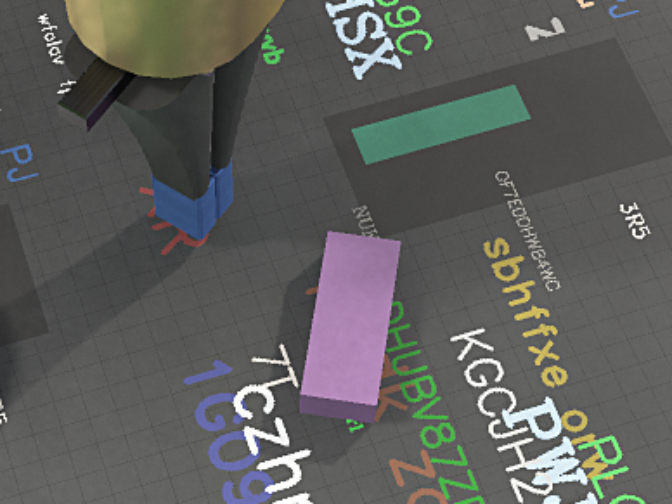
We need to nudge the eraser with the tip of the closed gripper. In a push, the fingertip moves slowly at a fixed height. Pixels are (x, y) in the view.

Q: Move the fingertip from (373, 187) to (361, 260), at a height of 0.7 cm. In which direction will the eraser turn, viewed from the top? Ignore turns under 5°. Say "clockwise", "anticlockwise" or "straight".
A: straight
